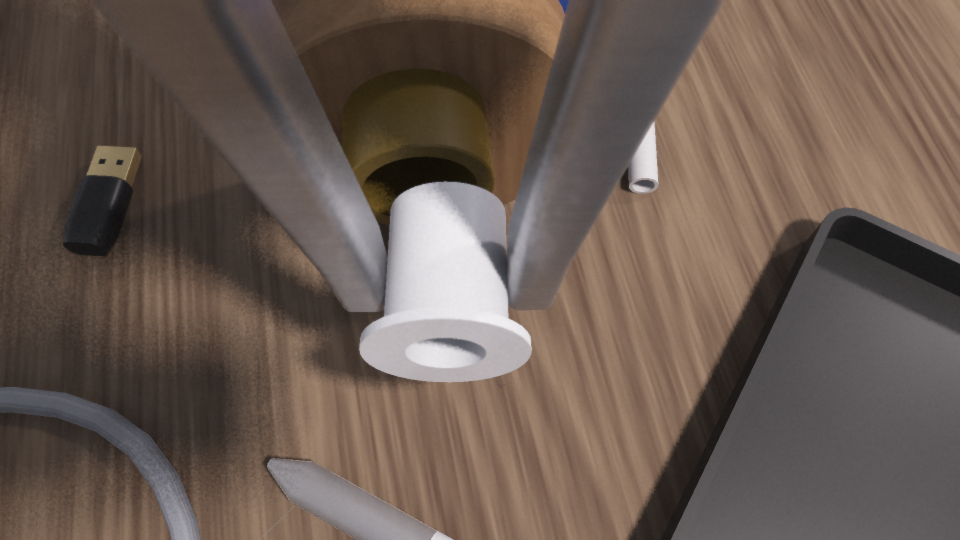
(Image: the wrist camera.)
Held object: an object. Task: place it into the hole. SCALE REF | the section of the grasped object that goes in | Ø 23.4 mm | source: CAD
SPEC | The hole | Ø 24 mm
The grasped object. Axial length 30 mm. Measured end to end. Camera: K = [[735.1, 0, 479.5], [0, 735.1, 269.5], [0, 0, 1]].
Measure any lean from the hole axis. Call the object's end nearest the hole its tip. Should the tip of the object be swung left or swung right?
It should be swung left.

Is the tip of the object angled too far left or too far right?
Too far right

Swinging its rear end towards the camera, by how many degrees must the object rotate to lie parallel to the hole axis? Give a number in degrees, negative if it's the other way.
-1

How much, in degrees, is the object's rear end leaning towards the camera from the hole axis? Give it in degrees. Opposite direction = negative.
1

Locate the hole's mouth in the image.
(420, 190)

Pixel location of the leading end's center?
(448, 214)

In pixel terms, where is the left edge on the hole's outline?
(362, 195)

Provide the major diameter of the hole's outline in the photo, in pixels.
115 px

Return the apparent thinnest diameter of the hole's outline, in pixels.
63 px

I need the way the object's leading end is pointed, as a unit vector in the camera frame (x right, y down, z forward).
[-0.01, -0.88, 0.47]

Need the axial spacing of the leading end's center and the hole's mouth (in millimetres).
6.7 mm

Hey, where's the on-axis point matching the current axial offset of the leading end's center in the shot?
(422, 218)

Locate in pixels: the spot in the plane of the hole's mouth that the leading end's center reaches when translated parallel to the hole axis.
(445, 186)
